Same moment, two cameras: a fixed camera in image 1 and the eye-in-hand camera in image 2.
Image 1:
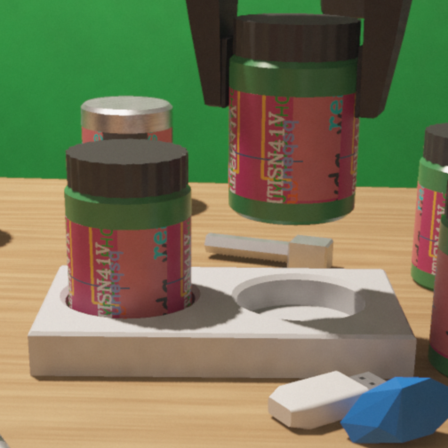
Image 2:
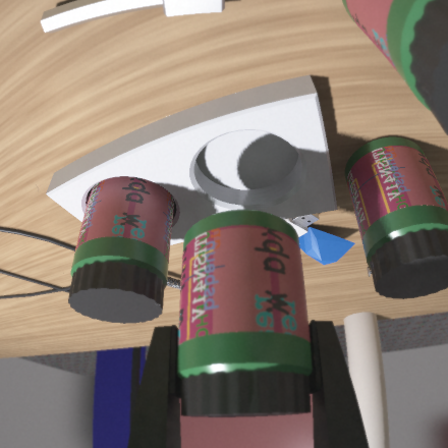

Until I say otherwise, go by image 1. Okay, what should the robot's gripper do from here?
Move the gripped object 5 mm to the right and 2 mm away from the viewer. Then guide it straight in.
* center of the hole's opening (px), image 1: [301, 295]
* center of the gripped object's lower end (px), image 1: [291, 209]
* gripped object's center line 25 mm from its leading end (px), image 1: [293, 142]
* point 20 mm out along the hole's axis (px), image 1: [303, 245]
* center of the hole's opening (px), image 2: [248, 174]
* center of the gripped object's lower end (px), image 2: [241, 241]
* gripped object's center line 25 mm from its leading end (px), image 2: [242, 297]
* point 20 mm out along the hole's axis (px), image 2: [250, 208]
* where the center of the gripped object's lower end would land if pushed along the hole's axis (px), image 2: [239, 180]
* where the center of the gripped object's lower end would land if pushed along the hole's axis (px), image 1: [288, 297]

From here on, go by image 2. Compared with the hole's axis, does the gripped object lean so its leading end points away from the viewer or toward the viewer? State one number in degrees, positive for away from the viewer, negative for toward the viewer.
0
